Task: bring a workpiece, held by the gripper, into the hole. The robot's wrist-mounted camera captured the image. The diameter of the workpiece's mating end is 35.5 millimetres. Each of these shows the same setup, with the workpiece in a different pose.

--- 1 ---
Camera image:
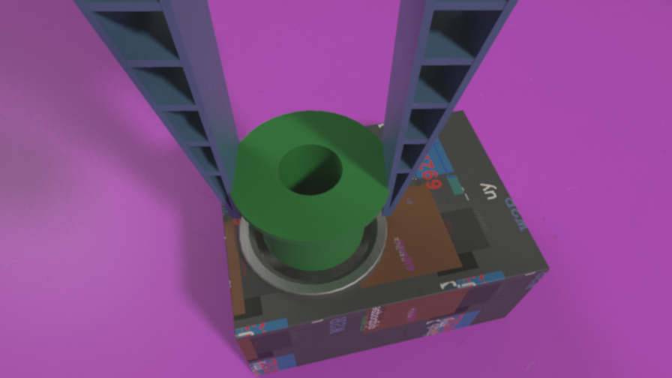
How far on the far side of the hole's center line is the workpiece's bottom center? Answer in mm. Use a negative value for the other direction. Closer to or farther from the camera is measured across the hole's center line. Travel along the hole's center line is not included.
0.0
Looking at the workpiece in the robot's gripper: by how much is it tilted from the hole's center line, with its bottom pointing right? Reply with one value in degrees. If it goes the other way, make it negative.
0
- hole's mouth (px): (313, 224)
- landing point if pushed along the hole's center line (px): (313, 224)
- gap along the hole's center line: 0.1 mm

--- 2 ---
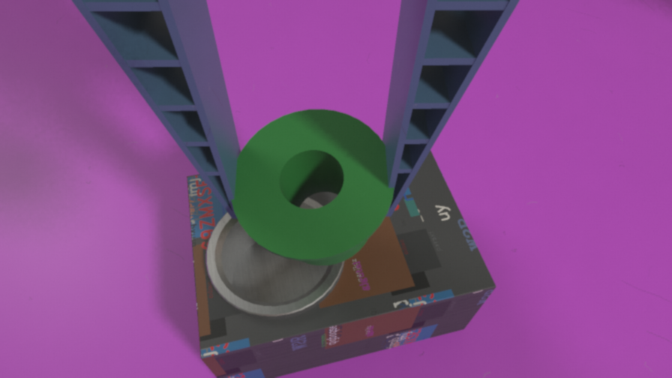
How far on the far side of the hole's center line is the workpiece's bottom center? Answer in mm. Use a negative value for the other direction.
2.4
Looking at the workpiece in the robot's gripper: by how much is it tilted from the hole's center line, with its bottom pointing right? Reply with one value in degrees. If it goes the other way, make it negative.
7
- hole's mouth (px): (276, 248)
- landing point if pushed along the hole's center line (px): (324, 236)
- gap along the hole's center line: 14.7 mm

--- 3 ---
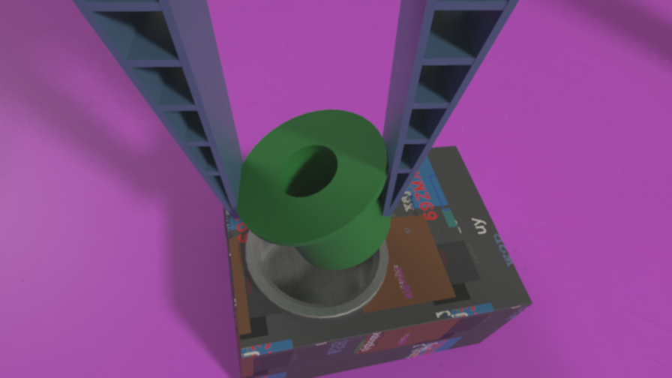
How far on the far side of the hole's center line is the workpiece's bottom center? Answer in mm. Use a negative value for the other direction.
5.8
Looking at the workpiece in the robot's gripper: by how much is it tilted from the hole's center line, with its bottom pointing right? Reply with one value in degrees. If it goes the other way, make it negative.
27
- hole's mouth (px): (318, 247)
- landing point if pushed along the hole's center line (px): (335, 238)
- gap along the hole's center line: 10.8 mm

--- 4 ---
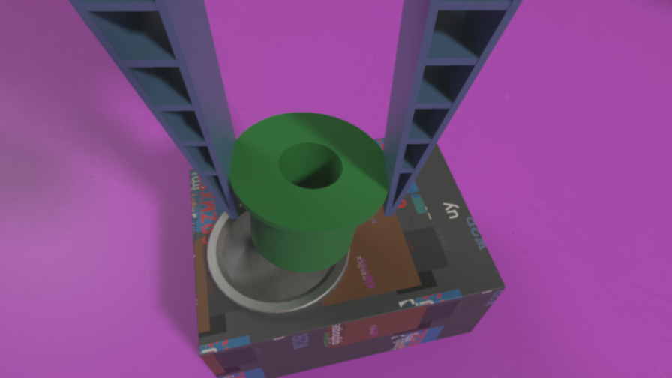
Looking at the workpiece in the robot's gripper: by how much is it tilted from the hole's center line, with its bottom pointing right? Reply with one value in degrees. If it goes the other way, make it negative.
-8
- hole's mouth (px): (278, 243)
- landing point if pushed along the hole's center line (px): (303, 241)
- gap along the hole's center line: 10.1 mm

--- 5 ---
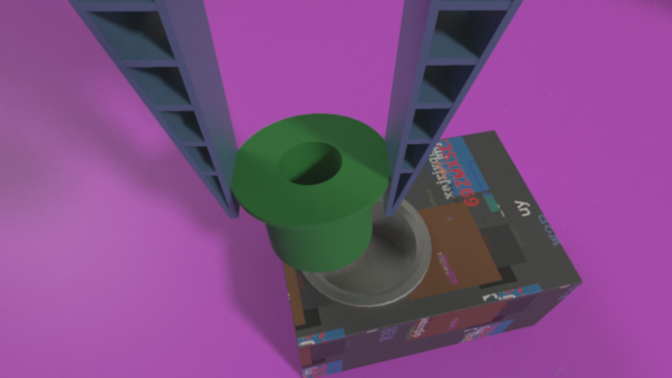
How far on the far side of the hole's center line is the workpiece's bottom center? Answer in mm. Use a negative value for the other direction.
-4.7
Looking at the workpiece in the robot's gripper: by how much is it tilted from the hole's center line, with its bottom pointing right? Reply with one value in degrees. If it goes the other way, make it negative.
5
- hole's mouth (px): (363, 240)
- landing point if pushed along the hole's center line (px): (321, 249)
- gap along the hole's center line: 14.8 mm

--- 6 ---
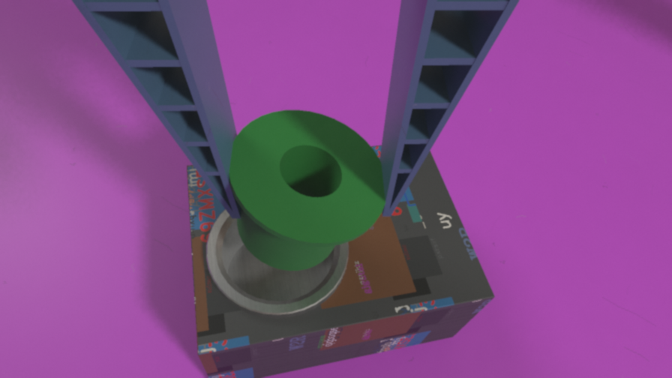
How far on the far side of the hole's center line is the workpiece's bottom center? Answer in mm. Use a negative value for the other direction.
2.2
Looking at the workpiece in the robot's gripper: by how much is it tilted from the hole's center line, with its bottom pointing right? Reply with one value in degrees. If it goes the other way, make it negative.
-10
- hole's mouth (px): (278, 245)
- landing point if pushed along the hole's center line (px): (287, 240)
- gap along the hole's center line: 12.1 mm

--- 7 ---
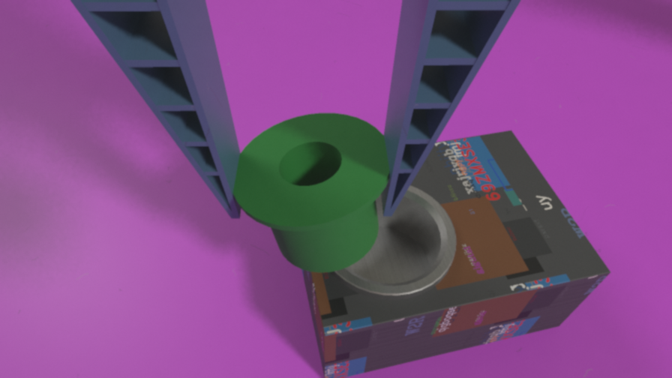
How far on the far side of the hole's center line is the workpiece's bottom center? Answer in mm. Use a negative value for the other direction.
-9.2
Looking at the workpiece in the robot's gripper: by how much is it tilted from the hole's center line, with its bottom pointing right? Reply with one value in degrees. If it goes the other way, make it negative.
10
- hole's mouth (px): (387, 231)
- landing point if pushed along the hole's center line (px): (327, 247)
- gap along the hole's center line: 11.7 mm

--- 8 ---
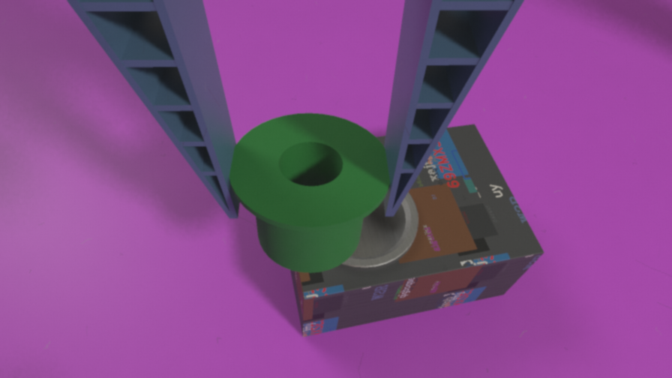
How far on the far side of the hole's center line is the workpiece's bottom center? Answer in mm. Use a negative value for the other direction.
-29.0
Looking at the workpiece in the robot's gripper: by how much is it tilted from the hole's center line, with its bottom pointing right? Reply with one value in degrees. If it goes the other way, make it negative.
2
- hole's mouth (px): (360, 212)
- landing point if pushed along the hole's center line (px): (308, 267)
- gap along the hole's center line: 30.7 mm
